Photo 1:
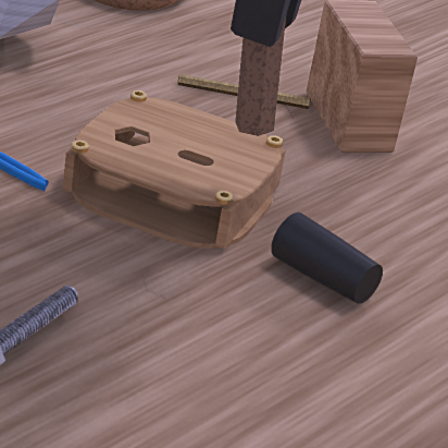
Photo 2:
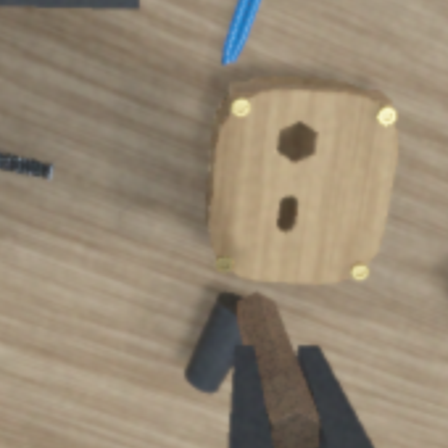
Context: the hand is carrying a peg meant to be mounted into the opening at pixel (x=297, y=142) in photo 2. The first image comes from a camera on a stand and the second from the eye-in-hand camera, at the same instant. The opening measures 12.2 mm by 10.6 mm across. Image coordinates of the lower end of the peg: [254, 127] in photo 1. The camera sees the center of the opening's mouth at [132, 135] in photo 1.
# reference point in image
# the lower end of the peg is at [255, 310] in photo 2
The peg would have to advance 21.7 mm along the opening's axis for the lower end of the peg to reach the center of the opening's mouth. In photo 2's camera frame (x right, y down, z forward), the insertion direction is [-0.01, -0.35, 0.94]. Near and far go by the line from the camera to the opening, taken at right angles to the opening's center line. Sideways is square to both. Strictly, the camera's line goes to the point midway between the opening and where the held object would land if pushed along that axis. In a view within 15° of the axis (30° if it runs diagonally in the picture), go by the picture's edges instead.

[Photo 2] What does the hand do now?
Swing the peg's tail end 2 degrees to the left and 4 degrees away from the viewer, pivoting on its tip. Twist it 4 degrees clockwise, as seen from its tail end. Move the peg 26 mm to the right and 33 mm toward the viewer. Then push it straight in.
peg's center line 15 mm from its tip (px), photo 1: [259, 78]
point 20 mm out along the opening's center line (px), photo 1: [139, 77]
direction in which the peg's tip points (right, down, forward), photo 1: [-0.03, 0.84, 0.55]
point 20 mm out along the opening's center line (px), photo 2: [311, 166]
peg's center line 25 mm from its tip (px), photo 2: [270, 356]
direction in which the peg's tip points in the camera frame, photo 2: [-0.01, -0.27, 0.96]
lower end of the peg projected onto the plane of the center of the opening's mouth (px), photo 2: [246, 273]
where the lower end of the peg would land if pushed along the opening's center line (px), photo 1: [242, 192]
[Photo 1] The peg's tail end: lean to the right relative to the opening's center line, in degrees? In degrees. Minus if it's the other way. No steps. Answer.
-4
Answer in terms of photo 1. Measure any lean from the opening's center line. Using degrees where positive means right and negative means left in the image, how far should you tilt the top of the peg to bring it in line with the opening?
4°
